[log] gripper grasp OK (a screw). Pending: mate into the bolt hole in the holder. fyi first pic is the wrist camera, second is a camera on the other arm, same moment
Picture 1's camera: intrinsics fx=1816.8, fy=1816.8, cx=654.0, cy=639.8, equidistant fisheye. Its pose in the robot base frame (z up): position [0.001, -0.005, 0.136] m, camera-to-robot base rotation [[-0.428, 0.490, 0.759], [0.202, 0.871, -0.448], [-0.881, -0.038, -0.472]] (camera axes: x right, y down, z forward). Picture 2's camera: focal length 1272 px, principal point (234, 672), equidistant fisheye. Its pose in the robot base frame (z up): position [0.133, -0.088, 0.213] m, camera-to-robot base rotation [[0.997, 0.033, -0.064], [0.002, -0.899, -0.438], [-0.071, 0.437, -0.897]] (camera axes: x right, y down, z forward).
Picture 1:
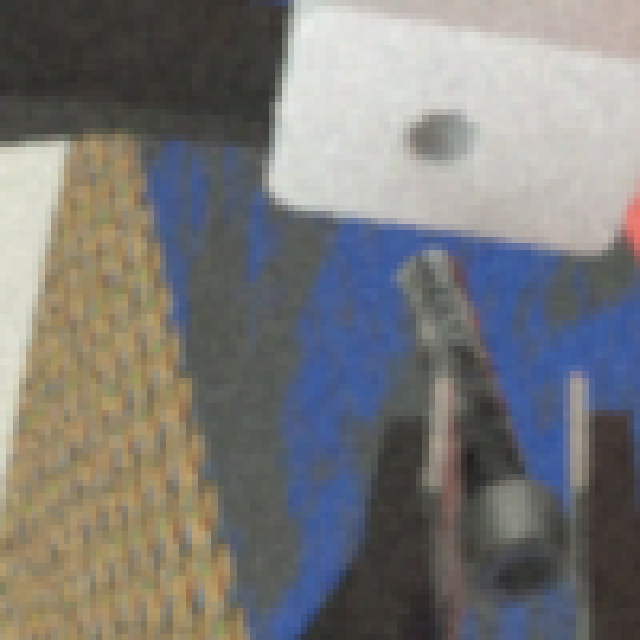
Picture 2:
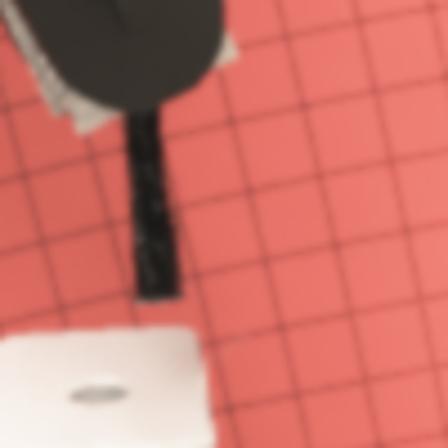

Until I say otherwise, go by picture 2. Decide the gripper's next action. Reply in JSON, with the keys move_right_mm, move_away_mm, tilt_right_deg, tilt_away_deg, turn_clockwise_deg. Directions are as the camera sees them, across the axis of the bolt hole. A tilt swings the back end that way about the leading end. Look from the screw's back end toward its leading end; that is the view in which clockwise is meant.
{"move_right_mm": -7.1, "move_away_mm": -0.3, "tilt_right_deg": 3, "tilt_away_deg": -14, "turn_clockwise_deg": 0}
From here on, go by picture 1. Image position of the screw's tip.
(428, 271)
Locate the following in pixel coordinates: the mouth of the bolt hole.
(443, 142)
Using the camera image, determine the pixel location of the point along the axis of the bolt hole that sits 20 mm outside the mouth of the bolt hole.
(436, 303)
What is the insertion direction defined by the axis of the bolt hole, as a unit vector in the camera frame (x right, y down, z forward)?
[-0.05, -0.85, 0.52]
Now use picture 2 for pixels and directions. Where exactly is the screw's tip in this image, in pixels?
(160, 301)
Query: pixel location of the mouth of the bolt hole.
(98, 390)
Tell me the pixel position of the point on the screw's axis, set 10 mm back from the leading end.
(150, 208)
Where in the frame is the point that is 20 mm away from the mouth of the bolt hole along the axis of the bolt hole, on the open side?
(87, 213)
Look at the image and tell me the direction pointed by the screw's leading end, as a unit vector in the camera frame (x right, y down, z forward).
[0.09, 0.92, 0.37]
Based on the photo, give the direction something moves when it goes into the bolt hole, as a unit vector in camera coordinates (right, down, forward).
[0.01, 0.81, 0.59]
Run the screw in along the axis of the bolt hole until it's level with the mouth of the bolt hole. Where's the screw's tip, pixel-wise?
(163, 385)
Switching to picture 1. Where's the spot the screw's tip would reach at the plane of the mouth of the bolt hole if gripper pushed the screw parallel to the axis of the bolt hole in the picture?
(432, 196)
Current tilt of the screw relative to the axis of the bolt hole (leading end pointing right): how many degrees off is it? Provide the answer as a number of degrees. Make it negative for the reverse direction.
-15
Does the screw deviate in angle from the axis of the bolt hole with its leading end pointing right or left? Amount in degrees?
15° left
